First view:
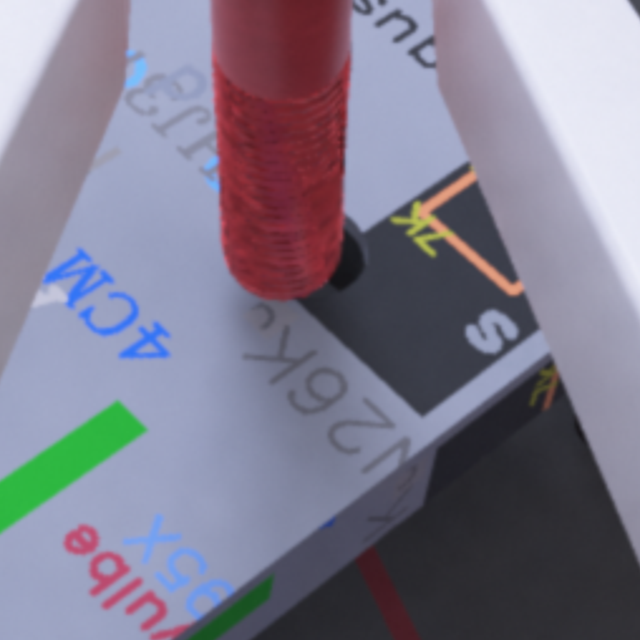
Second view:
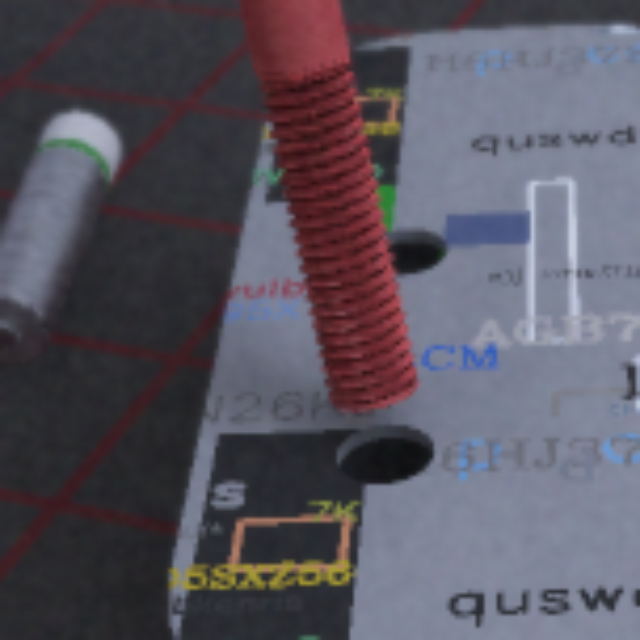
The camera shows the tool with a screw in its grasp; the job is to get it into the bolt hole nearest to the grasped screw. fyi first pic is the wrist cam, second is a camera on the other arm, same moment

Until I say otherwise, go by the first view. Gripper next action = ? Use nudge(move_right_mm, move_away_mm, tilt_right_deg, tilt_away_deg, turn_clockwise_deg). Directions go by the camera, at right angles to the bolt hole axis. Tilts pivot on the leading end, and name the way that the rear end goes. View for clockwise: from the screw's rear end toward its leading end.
nudge(1.6, 3.2, 4, 16, 0)
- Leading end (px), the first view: (281, 246)
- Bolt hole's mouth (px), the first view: (306, 247)
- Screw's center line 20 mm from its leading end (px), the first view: (281, 109)
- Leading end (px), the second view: (374, 394)
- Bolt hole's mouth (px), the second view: (385, 453)
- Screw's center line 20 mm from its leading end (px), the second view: (325, 168)
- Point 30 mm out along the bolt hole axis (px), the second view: (349, 141)
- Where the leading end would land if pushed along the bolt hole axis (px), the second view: (378, 428)
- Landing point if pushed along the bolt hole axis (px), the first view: (275, 281)
